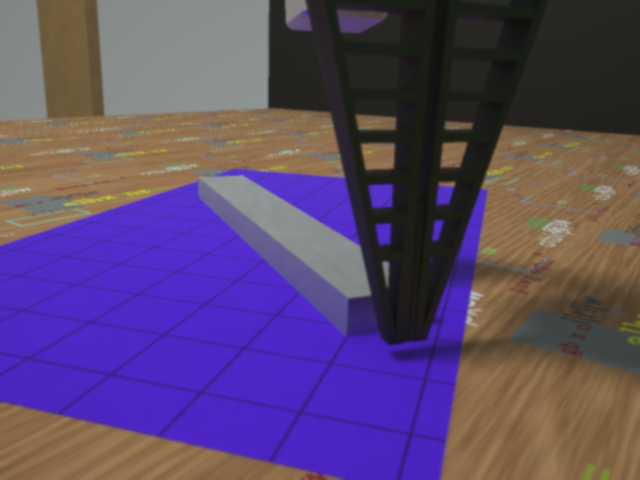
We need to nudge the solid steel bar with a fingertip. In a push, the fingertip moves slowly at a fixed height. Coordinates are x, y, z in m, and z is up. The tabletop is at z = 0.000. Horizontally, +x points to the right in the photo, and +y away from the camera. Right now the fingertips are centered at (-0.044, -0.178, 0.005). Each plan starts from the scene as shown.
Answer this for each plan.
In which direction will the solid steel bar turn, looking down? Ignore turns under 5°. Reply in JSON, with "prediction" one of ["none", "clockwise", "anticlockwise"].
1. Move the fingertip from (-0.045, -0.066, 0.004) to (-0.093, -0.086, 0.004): {"prediction": "clockwise"}
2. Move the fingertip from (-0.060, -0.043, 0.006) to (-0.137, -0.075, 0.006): {"prediction": "anticlockwise"}
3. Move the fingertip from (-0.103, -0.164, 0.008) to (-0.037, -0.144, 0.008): {"prediction": "anticlockwise"}
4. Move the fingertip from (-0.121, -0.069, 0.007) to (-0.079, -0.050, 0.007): {"prediction": "clockwise"}
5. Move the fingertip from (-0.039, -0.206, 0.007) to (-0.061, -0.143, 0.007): {"prediction": "none"}
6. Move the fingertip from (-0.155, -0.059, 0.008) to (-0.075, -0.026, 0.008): {"prediction": "clockwise"}
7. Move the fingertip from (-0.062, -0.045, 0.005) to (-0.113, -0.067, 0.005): {"prediction": "anticlockwise"}
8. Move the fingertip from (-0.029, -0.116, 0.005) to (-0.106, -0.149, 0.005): {"prediction": "clockwise"}
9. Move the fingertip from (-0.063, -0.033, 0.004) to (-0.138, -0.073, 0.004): {"prediction": "anticlockwise"}
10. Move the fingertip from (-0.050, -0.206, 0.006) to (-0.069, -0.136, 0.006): {"prediction": "none"}
